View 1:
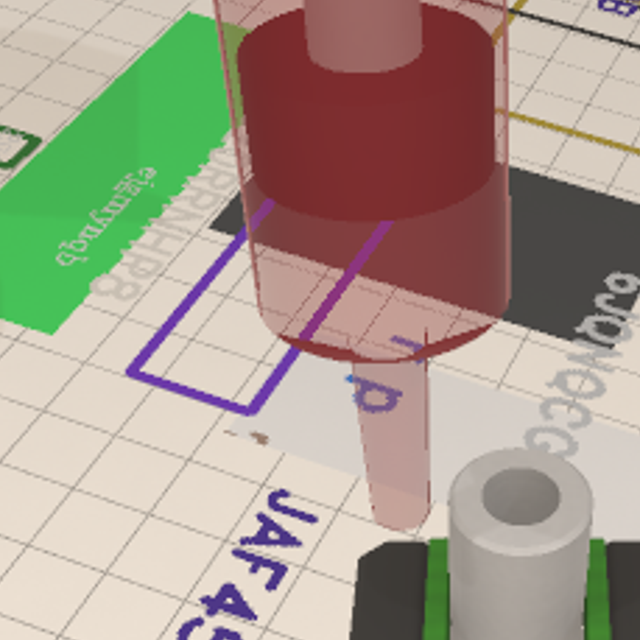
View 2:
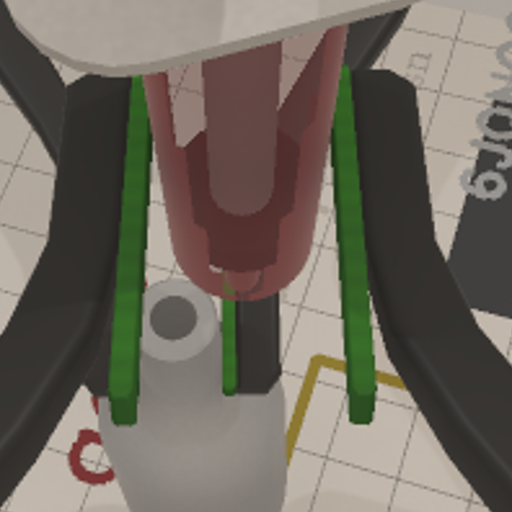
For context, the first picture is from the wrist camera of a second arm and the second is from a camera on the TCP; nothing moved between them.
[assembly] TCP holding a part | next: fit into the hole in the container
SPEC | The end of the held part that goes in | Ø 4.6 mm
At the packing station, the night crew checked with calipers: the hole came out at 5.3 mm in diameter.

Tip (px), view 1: (401, 511)
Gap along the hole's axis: 2 mm
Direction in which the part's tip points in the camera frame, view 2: [-0.01, 0.37, 0.93]
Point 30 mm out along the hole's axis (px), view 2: (148, 195)
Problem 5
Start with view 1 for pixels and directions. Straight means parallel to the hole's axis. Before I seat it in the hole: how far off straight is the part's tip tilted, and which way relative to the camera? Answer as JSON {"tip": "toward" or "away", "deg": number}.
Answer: {"tip": "toward", "deg": 8}
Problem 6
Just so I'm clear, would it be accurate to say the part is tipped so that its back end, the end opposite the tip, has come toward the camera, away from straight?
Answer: No
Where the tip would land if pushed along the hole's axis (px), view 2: (242, 284)
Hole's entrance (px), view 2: (173, 317)
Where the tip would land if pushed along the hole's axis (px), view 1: (402, 537)
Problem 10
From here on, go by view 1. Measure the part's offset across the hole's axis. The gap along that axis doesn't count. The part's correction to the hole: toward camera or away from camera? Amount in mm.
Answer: Away from camera, 4 mm.
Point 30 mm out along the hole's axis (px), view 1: (536, 99)
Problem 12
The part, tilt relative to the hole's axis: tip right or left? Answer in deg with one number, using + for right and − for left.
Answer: 1
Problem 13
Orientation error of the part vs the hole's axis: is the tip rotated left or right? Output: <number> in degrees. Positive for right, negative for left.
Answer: 1
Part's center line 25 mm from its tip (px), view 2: (241, 203)
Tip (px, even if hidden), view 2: (242, 275)
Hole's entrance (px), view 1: (520, 496)
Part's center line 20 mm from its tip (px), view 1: (379, 232)
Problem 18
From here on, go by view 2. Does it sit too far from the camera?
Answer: Yes.
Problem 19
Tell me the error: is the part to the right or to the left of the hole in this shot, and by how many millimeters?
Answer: To the right, 8 millimeters
